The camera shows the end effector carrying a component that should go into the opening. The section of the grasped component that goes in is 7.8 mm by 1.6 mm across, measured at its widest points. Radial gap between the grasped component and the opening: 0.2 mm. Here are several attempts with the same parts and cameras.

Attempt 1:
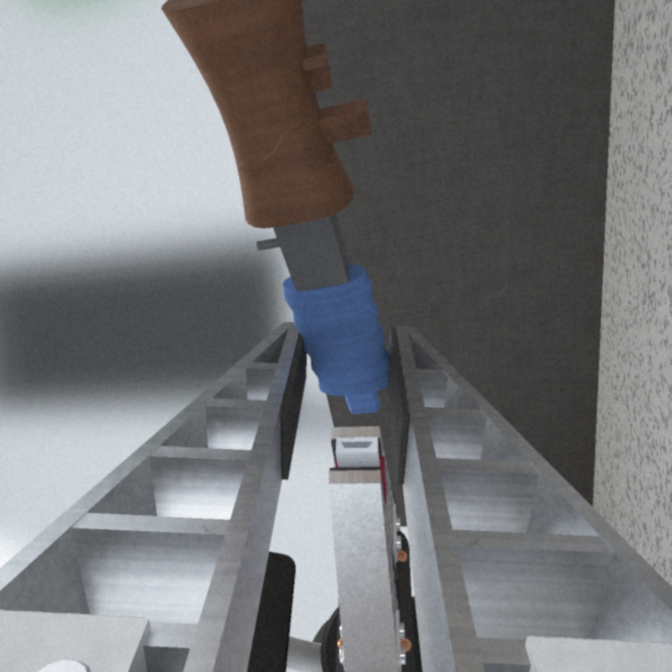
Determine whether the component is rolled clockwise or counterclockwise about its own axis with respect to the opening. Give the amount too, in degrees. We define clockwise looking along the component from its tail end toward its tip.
0°
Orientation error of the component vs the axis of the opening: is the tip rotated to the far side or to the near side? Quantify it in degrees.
2° to the near side
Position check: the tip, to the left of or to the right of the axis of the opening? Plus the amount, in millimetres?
3.1 mm right
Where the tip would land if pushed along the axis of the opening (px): [369, 448]
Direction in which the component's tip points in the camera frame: [0.23, 0.70, 0.67]

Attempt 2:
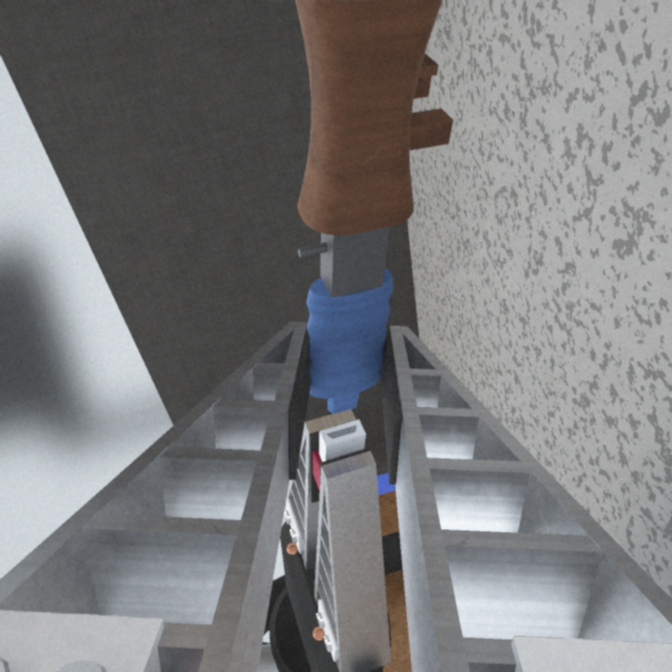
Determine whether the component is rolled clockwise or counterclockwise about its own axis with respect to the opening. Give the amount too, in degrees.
0°
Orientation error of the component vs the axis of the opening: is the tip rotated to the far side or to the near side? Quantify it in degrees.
0°
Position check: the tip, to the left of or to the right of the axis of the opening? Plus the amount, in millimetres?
0.1 mm left
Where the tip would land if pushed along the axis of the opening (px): [342, 432]
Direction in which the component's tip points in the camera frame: [-0.03, 0.67, 0.74]

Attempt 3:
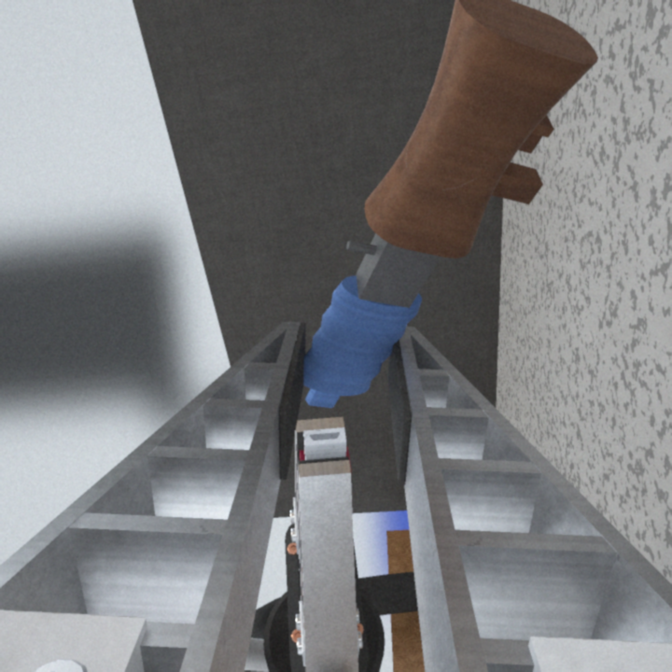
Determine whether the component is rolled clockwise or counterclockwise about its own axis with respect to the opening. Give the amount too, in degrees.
2° clockwise
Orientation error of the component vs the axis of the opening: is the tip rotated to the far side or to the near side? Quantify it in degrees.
5° to the far side
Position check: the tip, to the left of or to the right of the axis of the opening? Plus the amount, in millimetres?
1.0 mm left
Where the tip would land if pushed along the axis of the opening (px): [321, 439]
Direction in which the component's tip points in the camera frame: [-0.31, 0.60, 0.74]

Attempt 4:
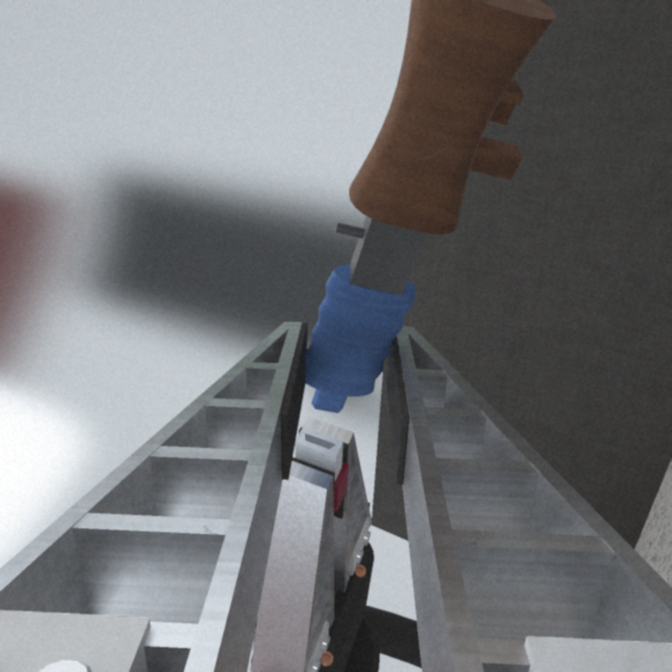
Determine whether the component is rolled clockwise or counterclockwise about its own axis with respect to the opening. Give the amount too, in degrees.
20° counterclockwise
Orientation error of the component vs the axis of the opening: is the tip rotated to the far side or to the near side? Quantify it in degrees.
0°
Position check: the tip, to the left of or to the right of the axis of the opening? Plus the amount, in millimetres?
1.7 mm right
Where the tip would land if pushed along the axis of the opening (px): [326, 427]
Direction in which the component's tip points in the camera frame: [-0.24, 0.68, 0.69]

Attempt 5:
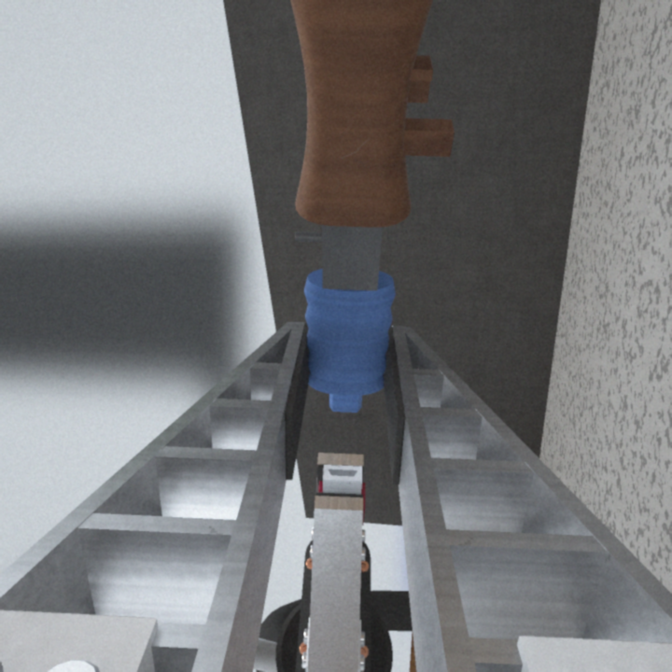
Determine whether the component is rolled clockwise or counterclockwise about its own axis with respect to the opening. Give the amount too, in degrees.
0°
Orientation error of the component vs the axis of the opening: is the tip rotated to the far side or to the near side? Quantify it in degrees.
0°
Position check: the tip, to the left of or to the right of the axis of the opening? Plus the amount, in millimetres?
0.0 mm
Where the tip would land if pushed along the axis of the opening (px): [342, 472]
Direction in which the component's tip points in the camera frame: [-0.01, 0.69, 0.73]
